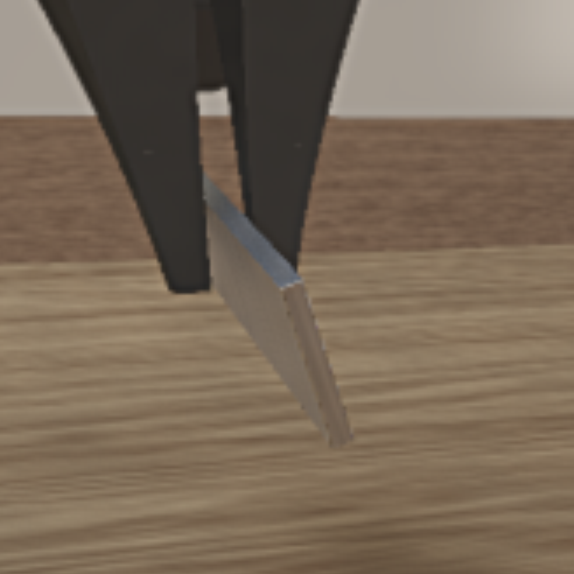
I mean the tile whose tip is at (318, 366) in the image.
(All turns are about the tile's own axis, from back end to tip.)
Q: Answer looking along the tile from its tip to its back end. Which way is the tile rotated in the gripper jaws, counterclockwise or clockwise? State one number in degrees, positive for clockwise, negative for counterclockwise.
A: -18

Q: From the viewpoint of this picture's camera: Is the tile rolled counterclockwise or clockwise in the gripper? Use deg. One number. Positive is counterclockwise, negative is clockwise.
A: 18

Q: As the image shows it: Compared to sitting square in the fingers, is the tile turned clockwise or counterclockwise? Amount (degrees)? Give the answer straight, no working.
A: Counterclockwise, 18°

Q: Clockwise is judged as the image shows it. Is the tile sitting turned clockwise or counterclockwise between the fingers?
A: Counterclockwise
